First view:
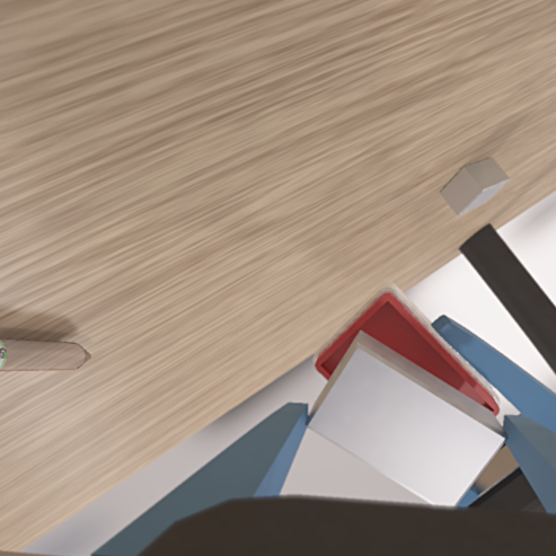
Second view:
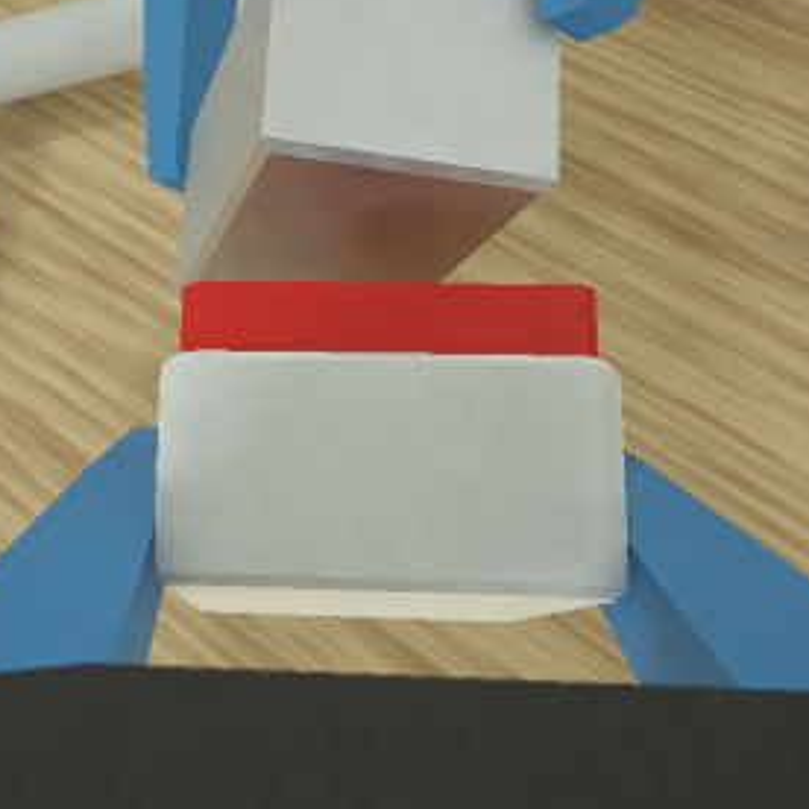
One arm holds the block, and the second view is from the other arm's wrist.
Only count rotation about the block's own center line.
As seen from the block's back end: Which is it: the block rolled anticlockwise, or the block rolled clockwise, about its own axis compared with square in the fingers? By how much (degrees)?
Clockwise, 30°
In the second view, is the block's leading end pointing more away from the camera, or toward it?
Toward
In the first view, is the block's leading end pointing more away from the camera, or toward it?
Away
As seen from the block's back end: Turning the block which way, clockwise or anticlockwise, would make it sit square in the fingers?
Anticlockwise
